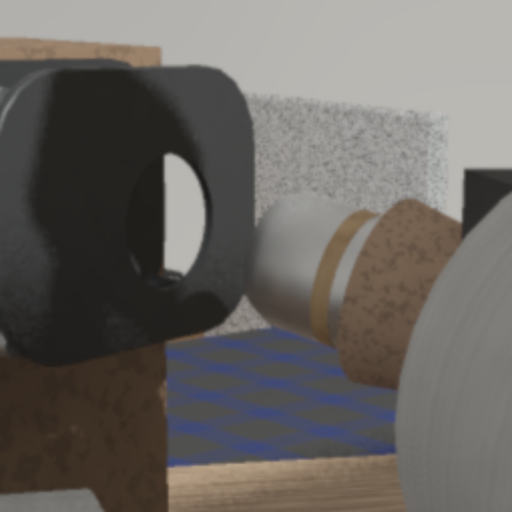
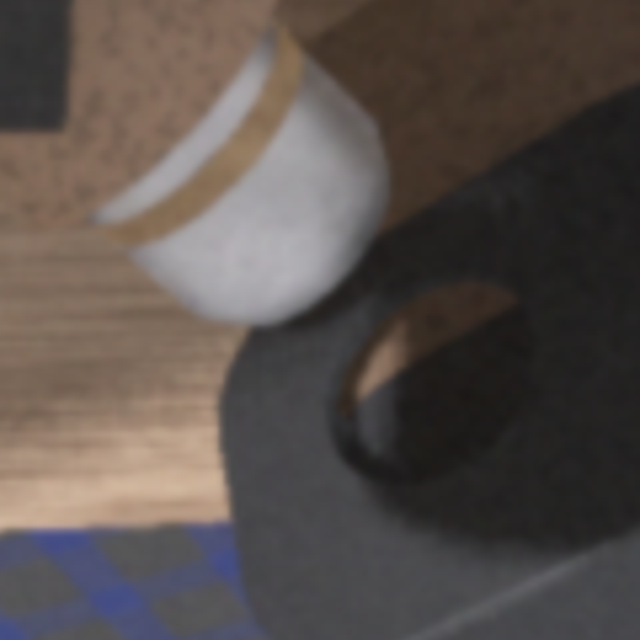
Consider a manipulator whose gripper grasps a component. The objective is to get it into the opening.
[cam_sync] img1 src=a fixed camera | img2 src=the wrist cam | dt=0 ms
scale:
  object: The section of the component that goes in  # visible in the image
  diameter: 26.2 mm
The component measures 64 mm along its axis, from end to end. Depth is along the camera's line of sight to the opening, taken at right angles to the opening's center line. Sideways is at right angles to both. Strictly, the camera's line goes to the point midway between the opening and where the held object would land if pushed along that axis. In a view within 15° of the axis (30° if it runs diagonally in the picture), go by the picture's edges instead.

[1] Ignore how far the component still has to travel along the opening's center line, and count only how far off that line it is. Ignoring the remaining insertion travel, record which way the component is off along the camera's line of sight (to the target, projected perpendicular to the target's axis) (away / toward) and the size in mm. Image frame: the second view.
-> Away, 3 mm
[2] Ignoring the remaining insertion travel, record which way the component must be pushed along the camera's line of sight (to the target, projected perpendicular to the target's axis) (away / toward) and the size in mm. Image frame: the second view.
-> Toward, 3 mm
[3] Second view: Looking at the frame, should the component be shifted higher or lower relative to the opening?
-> Lower
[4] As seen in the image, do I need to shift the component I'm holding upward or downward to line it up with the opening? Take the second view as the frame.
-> downward
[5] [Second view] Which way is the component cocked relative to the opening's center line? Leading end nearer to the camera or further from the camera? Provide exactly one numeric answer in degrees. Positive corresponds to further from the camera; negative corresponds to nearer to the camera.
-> -13
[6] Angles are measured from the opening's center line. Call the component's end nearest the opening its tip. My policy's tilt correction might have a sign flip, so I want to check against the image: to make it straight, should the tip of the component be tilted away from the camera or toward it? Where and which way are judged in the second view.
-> The tip should be tilted away from the camera.
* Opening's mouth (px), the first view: (170, 222)
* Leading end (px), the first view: (274, 252)
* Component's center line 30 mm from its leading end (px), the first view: (412, 301)
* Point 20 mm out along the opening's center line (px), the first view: (253, 233)
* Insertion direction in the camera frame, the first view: [-0.87, -0.17, 0.46]
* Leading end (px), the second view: (304, 237)
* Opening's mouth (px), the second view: (427, 376)
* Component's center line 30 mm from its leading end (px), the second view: (98, 44)
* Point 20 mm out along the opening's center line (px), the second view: (336, 285)
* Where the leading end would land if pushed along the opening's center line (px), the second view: (421, 355)
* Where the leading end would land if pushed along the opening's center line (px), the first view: (171, 238)
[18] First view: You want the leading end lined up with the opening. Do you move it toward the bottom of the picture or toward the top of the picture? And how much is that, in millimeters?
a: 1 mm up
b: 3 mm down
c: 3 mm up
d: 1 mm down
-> c
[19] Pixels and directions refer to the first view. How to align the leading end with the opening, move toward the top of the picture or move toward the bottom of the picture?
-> Up
